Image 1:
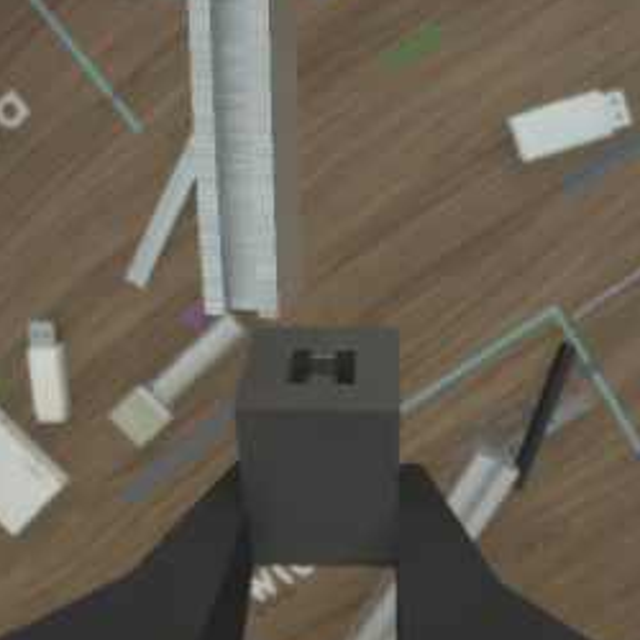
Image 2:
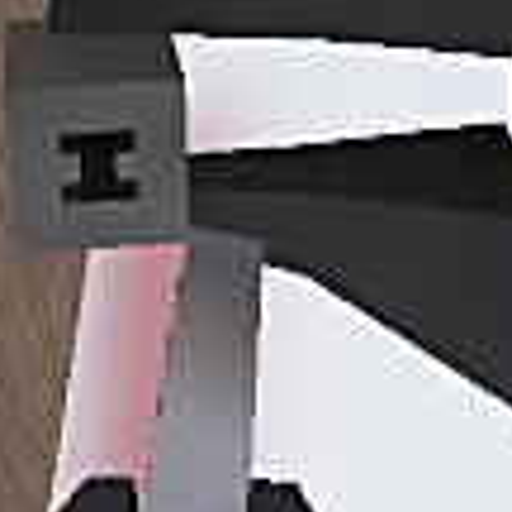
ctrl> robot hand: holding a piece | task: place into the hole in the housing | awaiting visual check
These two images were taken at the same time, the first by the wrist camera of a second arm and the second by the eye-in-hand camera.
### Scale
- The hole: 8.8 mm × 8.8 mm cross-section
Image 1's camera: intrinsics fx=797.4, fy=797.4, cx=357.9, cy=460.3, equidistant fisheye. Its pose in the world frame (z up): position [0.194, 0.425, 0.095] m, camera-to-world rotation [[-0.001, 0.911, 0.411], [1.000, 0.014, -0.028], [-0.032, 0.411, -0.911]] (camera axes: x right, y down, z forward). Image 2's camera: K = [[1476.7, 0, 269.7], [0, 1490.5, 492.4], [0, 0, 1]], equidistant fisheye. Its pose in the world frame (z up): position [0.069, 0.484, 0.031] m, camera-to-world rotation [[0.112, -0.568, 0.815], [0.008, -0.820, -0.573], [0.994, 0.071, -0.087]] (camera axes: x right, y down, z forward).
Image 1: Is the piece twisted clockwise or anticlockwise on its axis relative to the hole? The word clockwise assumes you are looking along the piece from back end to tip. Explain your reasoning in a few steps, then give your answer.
Across its tip, its midline runs from (220, 302) to (290, 306)
Matched to the hole, that would run from (218, 304) to (292, 303)
So it's rolled about 12° clockwise
Answer: clockwise
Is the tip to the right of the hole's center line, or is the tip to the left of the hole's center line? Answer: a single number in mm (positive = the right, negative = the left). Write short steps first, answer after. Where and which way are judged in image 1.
Tip at (255, 304), hole at (321, 364)
Gap along the axis ≈ 15.8 mm
Pushed straight in, it lands at (265, 418)
Its miss has a component of 59.6 px to the left
Scale that way ≈ 7.8 px/mm
Offset = 59.6 / 7.8 = 7.6 mm
Answer: -7.6
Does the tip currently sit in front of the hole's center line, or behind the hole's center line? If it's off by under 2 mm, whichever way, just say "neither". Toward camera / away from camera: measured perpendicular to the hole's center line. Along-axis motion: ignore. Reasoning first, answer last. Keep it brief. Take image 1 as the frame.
Image 1: tip at (255, 304), hole at (321, 364)
Image 2: tip at (218, 267), hole at (98, 168)
Let g be the gap along the axis, d the offset away from image 1's camera, and s the offset to the right in image 1
s ≈ -7.6 mm
In image 1 it looks 7.1 mm out along the axis: 0.85 g + 0.53 d + 0.02 s = 7.1
In image 2 it looks 11.8 mm across the axis (right is positive): -1.0 d - 0.07 s = 11.8
Solving: g = 15.6 mm, d = -11.3 mm
Answer: in front
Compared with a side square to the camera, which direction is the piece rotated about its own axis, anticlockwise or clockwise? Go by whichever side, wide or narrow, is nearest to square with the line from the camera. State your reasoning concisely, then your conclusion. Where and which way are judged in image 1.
Across its tip, its midline runs from (220, 302) to (290, 306)
Square to the camera, that would run from (217, 306) to (292, 301)
So it's rolled about 22° clockwise
Answer: clockwise
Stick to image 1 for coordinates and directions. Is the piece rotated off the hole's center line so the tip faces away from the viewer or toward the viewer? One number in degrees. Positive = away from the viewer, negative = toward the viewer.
-9
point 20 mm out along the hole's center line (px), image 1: (316, 226)
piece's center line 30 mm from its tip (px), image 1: (244, 31)
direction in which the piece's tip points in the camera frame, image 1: [0.00, 0.87, 0.49]
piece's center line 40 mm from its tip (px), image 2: (196, 472)
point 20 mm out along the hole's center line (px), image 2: (107, 240)
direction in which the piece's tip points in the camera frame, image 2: [0.02, -0.57, 0.82]
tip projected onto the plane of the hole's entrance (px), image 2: (203, 209)
